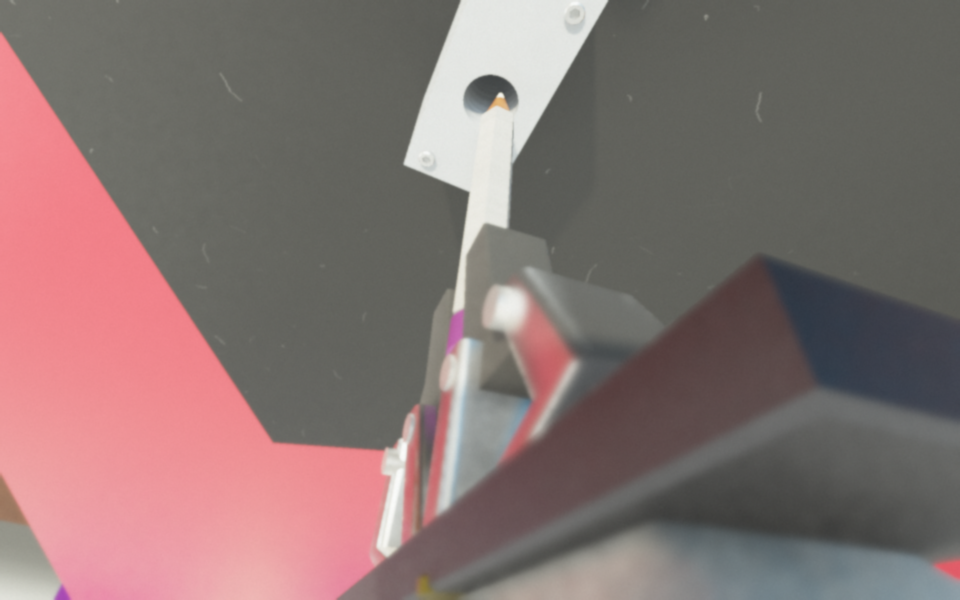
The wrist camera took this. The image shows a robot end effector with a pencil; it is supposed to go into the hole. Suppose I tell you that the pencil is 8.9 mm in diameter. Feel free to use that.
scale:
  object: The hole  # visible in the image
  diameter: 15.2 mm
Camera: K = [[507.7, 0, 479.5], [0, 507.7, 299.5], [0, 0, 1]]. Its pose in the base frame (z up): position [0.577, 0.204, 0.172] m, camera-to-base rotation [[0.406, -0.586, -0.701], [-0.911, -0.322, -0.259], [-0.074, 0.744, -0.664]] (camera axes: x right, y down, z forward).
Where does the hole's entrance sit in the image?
(490, 102)

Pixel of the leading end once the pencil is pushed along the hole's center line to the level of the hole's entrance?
(500, 94)

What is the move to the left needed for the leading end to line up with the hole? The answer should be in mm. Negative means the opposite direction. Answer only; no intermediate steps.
2.5

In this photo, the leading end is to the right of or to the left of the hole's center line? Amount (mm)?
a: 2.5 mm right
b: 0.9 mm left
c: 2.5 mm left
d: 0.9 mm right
a

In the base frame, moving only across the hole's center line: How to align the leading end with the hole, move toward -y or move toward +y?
+y

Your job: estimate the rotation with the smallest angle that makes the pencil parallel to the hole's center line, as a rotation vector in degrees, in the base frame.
[0, 0, 0]

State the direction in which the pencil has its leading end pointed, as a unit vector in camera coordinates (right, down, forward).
[0.07, -0.74, 0.66]

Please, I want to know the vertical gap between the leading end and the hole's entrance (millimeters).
0.1

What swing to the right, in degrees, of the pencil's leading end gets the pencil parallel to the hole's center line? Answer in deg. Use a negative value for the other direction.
0

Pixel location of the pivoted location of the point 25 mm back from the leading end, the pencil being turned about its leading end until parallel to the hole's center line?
(495, 146)

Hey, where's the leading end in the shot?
(500, 94)

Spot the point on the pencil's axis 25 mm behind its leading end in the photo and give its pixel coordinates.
(495, 146)

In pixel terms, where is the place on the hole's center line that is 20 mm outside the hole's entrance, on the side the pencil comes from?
(485, 142)

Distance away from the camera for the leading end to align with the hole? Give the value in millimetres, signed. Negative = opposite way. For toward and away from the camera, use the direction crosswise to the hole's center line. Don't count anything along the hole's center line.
2.4
